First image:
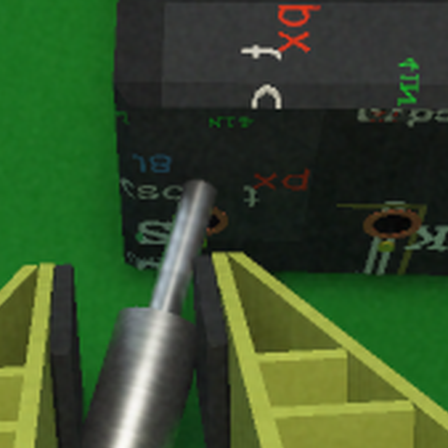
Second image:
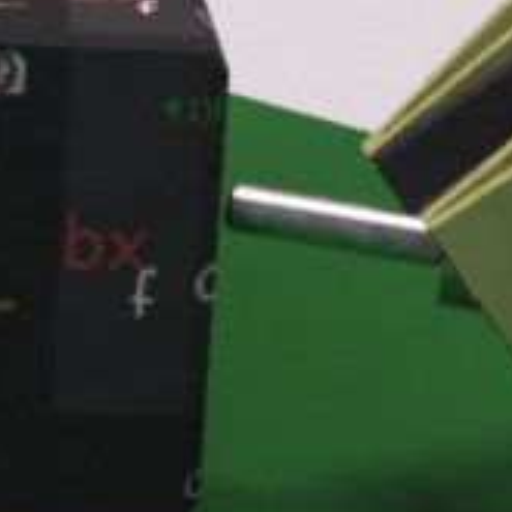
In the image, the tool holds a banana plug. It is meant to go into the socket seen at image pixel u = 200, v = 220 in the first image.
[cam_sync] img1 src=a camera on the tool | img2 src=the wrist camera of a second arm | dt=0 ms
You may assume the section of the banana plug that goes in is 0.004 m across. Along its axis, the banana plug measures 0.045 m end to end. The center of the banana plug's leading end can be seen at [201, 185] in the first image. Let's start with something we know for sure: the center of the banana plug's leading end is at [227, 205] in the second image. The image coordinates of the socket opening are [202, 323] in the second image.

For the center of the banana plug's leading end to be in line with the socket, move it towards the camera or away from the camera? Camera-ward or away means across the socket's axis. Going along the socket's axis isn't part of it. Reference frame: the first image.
away
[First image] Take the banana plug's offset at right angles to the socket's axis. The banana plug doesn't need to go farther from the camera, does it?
Yes, it does.
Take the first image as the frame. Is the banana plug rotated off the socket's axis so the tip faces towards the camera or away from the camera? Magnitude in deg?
towards, 4°
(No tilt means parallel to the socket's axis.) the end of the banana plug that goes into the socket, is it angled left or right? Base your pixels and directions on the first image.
right
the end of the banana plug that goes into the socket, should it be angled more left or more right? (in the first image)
left
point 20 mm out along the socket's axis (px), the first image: [196, 371]
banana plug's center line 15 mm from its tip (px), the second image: [410, 237]
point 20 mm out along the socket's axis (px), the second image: [443, 334]
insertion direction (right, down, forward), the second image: [-1.00, -0.04, 0.01]
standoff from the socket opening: 0.1 cm
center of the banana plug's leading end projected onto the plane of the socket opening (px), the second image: [210, 204]
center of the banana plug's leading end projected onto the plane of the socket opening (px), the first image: [201, 175]
